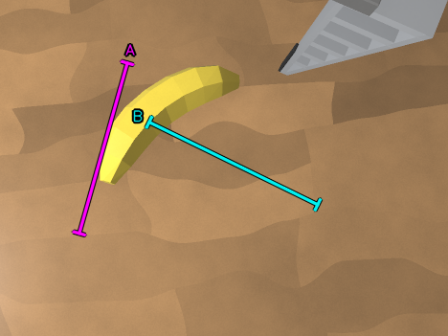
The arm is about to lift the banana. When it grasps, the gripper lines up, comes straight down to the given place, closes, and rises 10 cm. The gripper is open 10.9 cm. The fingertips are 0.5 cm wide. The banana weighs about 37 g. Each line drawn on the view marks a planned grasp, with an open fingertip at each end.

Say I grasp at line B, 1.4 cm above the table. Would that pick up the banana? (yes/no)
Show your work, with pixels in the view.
Open fingertips: [149, 122] and [317, 204]
Way in: a finger hits the banana at [148, 113].
Answer: no
